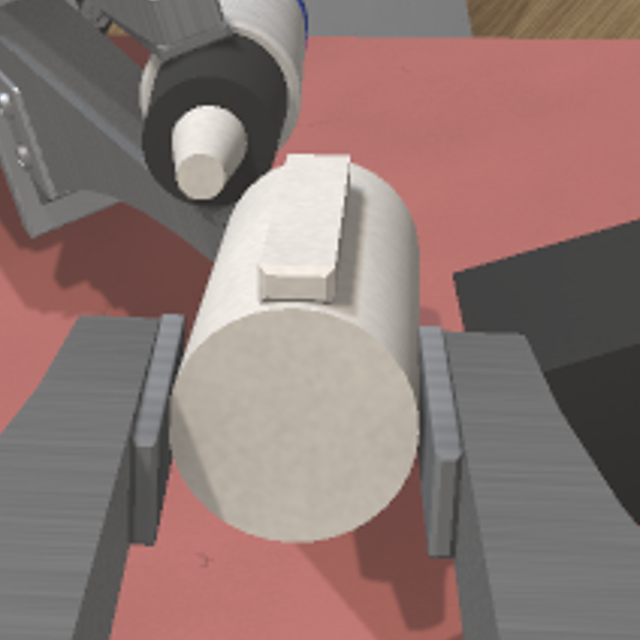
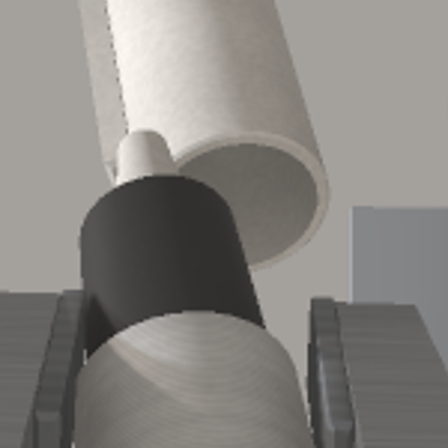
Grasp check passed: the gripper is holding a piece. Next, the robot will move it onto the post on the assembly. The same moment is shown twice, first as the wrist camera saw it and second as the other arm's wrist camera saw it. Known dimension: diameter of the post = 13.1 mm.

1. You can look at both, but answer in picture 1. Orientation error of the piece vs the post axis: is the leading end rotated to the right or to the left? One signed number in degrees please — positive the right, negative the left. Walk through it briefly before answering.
Leading end at x=321, y=251
30 mm back along its center line: x=298, y=391
If it were straight, that would be at x=319, y=392
The difference has a component of 20.3 px to the left
At about 15.14 px/mm, that's 20.3 / 15.14 = 1.3 mm
Its tail end leans asin(1.3 / 30) = 2° that way, so its leading end points to the right
Answer: 2

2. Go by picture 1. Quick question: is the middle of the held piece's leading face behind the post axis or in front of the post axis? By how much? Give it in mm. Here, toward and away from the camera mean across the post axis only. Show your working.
Picture 1: leading end at x=321, y=251, post at x=200, y=176
Picture 2: leading end at x=237, y=207, post at x=143, y=149
Let g be the gap along the axis, d the offset away from picture 1's camera, and s the offset to the right in picture 1
s ≈ 10.5 mm
In picture 1 it looks 3.5 mm out along the axis: 0.28 g + 0.95 d - 0.12 s = 3.5
In picture 2 it looks -6.1 mm out along the axis: 0.6 g + 0.2 d - 0.77 s = -6.1
Solving: g = 1.8 mm, d = 4.5 mm
Answer: behind, 4.5 mm

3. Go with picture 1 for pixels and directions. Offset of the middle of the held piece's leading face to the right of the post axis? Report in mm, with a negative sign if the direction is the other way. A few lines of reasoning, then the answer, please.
Leading end at x=321, y=251, post at x=200, y=176
Gap along the axis ≈ 1.9 mm
Pushed straight on, it lands at x=321, y=244
Its miss has a component of 128.6 px to the right
Scale that way ≈ 12.21 px/mm
Offset = 128.6 / 12.21 = 10.5 mm
Answer: 10.5
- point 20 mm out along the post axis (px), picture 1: x=181, y=253
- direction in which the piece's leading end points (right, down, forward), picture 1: [0.05, -0.26, 0.97]
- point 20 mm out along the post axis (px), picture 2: x=120, y=15
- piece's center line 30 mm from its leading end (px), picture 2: x=189, y=4
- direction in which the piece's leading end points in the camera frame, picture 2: [0.13, 0.61, -0.78]
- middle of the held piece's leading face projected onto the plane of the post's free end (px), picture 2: x=240, y=221
